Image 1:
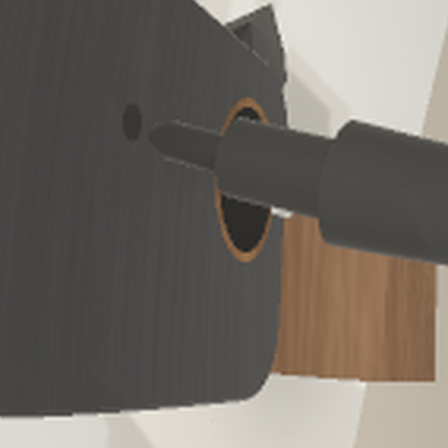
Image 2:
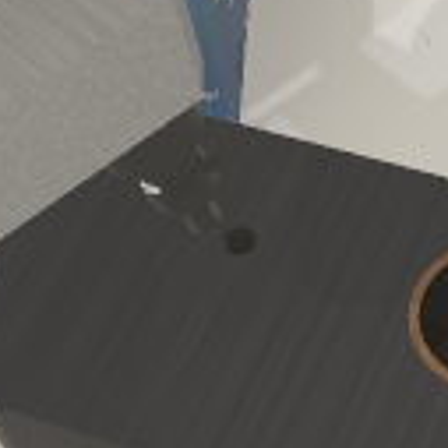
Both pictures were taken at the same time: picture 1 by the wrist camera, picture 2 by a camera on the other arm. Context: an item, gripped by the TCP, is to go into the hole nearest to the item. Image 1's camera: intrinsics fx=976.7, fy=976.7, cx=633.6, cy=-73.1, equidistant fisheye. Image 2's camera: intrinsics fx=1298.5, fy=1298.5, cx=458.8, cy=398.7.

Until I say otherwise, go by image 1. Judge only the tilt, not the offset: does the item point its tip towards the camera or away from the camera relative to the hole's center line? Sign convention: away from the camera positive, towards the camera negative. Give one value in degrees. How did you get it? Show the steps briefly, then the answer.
If it were straight, the item would be seen about 63° from end-on
It's seen about 59° from end-on
Its rear end leans 63 - 59 = 4° towards the camera, so its tip points away from the camera
Answer: +4
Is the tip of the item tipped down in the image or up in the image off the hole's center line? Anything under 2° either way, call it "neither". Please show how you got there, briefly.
Tip at (153, 135)
20 mm back along its center line: (352, 184)
If it were straight, that would be at (361, 144)
The difference has a component of 40.2 px down in the image
At about 11.77 px/mm, that's 40.2 / 11.77 = 3.4 mm
Its rear end leans asin(3.4 / 20) = 10° that way, so its tip points up in the image
Answer: Up
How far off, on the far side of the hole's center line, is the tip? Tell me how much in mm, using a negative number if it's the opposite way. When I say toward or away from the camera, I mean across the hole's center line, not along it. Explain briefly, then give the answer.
Image 1: tip at (153, 135), hole at (132, 121)
Image 2: tip at (209, 227), hole at (239, 241)
Let g be the gap along the axis, d the offset away from image 1's camera, and s the offset downward in image 1
s ≈ 1.2 mm
In image 1 it looks 1.9 mm out along the axis: 0.88 g + 0.48 d = 1.9
In image 2 it looks -2.7 mm across the axis (right is positive): 0.9 d - 0.43 s = -2.7
Solving: g = 3.5 mm, d = -2.4 mm
Answer: -2.4
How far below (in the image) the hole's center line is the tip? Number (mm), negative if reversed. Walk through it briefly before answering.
Tip at (153, 135), hole at (132, 121)
Gap along the axis ≈ 3.6 mm
Pushed straight in, it lands at (119, 133)
Its miss has a component of 12.4 px down in the image
Scale that way ≈ 10.77 px/mm
Offset = 12.4 / 10.77 = 1.2 mm
Answer: +1.2
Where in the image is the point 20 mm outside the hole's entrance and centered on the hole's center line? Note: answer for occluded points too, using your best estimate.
(330, 130)
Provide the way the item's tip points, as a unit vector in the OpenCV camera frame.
[-0.99, -0.14, 0.10]
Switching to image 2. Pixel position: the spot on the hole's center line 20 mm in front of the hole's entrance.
(204, 117)
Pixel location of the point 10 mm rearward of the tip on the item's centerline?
(179, 180)
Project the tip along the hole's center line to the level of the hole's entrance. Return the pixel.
(215, 247)
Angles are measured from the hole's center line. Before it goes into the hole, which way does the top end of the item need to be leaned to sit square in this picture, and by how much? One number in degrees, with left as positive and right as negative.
-8°
